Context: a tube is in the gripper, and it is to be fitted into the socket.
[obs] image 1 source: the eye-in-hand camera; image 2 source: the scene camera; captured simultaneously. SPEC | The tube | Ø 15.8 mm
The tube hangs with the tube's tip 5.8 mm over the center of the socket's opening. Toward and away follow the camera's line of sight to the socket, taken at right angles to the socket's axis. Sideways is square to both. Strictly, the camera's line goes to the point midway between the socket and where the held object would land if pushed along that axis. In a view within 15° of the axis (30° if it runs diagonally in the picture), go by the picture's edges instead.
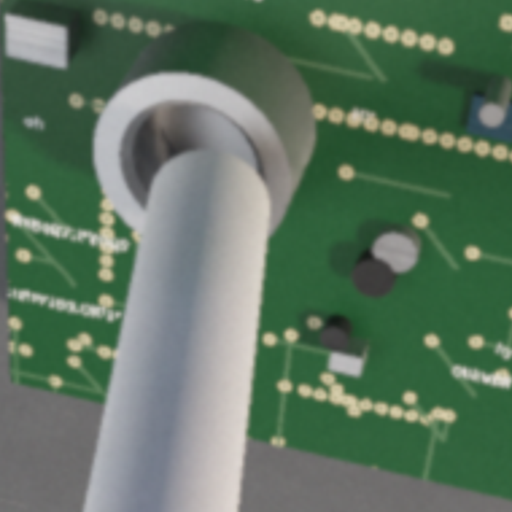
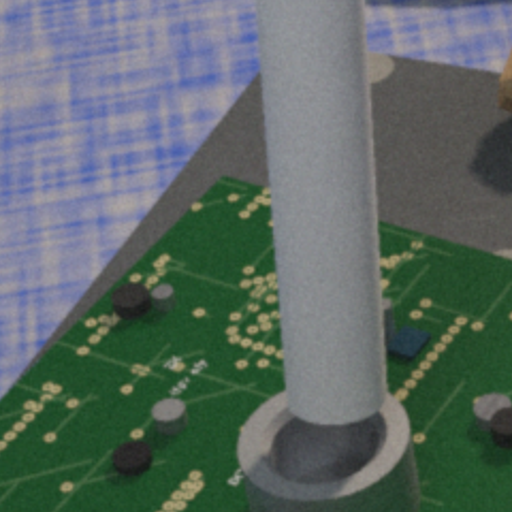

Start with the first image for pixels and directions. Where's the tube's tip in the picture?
(209, 204)
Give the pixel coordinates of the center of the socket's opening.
(191, 170)
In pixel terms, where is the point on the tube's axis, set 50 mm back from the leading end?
(172, 440)
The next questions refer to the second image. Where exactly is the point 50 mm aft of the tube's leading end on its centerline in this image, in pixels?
(318, 115)
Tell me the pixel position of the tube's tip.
(337, 396)
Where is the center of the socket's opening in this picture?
(323, 438)
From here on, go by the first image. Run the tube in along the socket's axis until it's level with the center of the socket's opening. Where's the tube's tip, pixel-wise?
(221, 182)
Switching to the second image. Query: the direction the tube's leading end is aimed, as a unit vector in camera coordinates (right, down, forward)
[-0.01, 0.89, 0.46]
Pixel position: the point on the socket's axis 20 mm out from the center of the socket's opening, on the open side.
(305, 344)
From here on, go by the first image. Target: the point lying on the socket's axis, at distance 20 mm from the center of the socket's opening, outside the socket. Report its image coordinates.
(148, 249)
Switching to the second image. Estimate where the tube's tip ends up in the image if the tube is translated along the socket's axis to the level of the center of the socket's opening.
(342, 422)
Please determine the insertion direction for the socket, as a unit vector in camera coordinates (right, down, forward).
[0.05, 0.80, 0.60]
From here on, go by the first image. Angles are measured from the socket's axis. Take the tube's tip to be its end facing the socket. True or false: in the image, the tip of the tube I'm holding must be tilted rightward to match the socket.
True
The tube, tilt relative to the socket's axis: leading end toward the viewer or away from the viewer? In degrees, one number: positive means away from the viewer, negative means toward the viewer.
5
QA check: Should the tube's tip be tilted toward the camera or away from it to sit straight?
The tip should be tilted 5° toward the camera.
